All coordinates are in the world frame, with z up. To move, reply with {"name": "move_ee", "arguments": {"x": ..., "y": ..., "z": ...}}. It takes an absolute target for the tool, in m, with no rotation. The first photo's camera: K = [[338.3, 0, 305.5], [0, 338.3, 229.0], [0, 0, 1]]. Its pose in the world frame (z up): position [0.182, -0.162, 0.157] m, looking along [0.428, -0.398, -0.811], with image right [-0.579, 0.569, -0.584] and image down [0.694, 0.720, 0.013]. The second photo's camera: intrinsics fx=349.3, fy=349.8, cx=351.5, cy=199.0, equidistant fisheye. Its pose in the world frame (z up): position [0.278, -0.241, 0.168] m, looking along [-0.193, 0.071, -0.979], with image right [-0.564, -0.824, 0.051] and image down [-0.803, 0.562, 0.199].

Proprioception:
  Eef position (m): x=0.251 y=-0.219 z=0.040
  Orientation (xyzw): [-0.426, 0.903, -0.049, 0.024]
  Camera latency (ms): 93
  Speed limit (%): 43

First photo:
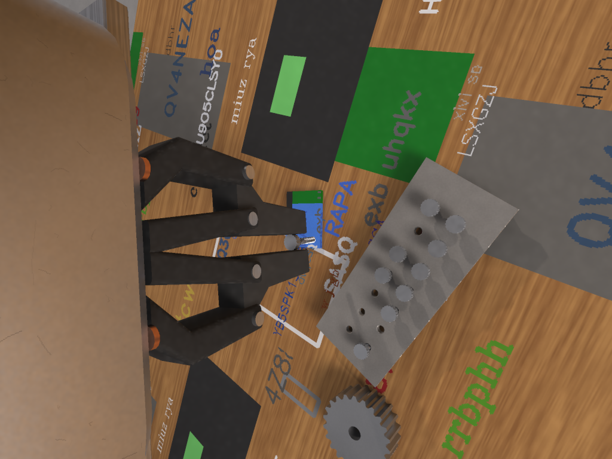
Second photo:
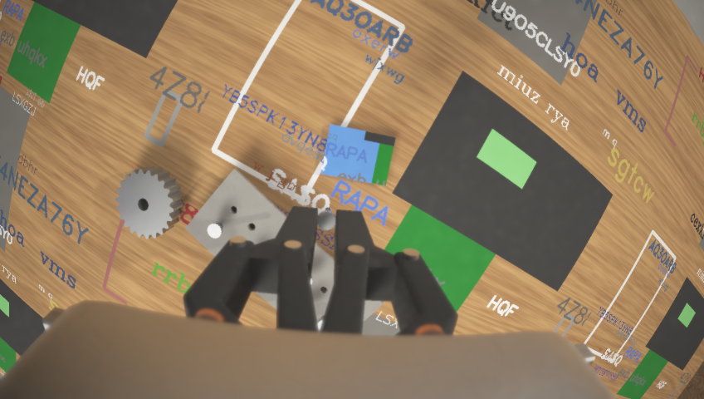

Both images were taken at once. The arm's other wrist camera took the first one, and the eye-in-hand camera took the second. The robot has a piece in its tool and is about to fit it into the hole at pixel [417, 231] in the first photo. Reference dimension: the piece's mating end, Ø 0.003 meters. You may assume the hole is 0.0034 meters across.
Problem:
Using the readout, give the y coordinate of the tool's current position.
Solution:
-0.219 m
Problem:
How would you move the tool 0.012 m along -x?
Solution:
{"name": "move_ee", "arguments": {"x": 0.239, "y": -0.219, "z": 0.040}}
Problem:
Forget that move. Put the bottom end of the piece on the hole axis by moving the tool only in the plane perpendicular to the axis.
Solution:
{"name": "move_ee", "arguments": {"x": 0.216, "y": -0.191, "z": 0.040}}
